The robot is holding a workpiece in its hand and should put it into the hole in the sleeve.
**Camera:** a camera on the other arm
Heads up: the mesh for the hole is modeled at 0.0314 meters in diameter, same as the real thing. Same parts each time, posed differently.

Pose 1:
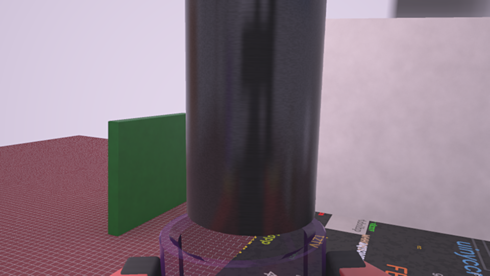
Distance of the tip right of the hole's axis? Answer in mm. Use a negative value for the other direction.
2.1

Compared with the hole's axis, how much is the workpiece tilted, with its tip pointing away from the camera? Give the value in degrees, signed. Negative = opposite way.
3

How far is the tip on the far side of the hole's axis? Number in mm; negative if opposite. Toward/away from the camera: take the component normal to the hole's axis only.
0.8

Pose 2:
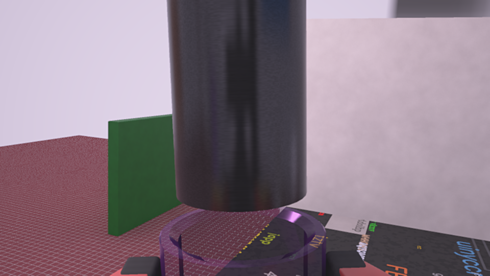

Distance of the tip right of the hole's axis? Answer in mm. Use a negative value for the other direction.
0.0

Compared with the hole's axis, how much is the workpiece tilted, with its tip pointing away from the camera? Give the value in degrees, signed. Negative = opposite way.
0

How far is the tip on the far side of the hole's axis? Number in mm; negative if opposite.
0.0

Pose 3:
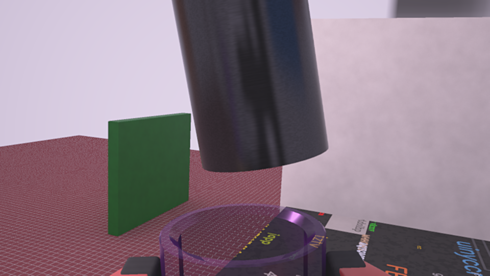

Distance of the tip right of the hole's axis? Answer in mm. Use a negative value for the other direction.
5.8

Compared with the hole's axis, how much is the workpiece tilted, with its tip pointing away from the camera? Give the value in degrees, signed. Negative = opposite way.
0

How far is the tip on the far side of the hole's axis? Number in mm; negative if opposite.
3.2

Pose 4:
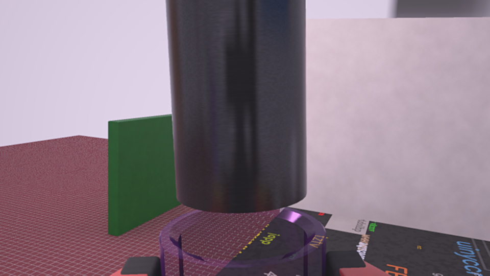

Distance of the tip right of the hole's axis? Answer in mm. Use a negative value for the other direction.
0.0

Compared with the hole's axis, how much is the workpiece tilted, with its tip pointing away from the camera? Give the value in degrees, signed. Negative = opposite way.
0

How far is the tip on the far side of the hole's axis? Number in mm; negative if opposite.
0.0

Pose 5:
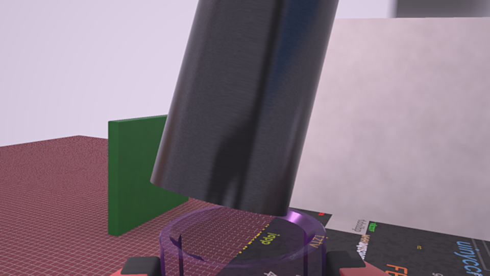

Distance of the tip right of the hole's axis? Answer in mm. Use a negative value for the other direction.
-5.2

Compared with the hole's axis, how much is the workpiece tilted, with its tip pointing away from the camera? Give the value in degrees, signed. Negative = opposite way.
-12

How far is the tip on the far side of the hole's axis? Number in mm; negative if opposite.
-6.7

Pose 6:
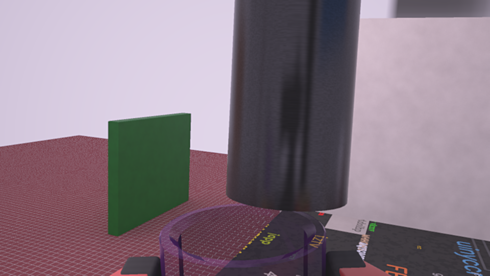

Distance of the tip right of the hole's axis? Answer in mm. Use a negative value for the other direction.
11.0

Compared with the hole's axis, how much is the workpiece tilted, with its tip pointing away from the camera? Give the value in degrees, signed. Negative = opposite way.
-4

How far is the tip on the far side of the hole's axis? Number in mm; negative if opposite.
7.3
